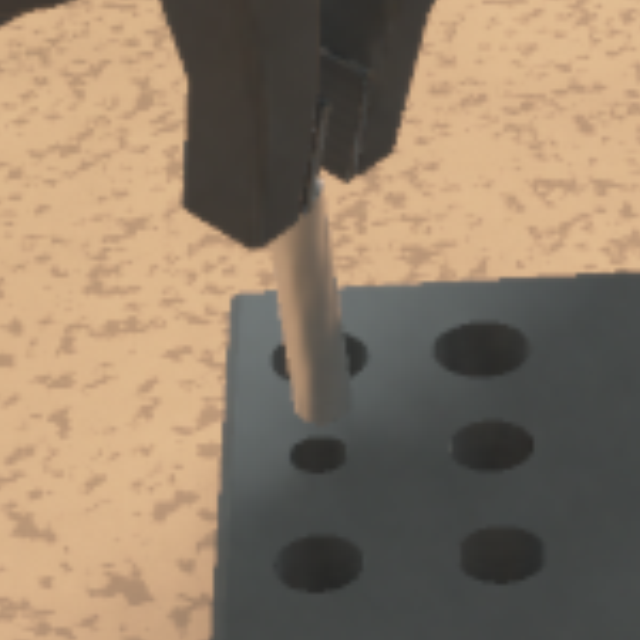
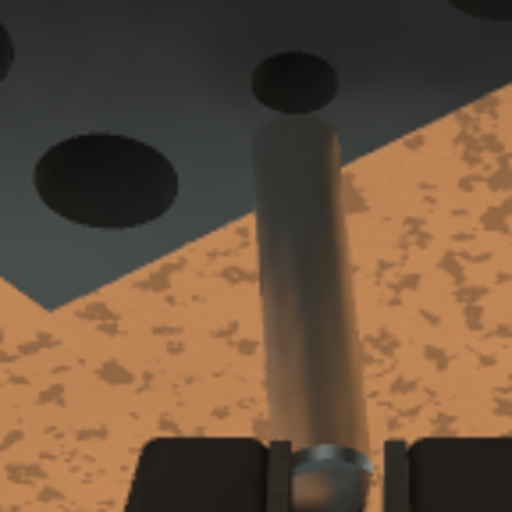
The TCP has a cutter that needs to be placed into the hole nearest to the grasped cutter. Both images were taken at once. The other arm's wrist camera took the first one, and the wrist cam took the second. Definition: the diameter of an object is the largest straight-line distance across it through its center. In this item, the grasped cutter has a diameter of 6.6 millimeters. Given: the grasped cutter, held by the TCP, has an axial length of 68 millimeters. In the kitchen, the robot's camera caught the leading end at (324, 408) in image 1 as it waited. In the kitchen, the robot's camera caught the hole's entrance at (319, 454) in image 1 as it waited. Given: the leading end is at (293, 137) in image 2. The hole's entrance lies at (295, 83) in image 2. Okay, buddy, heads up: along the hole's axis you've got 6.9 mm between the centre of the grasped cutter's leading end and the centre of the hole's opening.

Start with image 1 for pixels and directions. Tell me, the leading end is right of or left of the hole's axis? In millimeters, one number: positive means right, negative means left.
+1.0

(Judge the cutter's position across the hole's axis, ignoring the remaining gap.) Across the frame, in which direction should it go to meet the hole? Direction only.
left

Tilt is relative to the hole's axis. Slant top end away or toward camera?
away

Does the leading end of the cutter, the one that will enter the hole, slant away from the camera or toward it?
away

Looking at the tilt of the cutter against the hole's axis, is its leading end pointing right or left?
Right

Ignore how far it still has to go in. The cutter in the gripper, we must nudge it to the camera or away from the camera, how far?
Away from the camera, 0.9 mm.

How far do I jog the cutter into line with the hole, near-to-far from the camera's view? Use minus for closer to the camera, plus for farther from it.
+0.9 mm

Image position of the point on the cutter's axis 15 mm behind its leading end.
(308, 301)

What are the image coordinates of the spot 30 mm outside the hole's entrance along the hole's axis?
(300, 229)

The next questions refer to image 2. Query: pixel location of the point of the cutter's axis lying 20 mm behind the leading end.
(312, 352)

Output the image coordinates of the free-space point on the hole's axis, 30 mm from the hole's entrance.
(288, 401)

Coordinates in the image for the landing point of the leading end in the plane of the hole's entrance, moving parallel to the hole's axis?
(295, 71)

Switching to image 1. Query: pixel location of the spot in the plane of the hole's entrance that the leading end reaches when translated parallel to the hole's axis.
(328, 458)
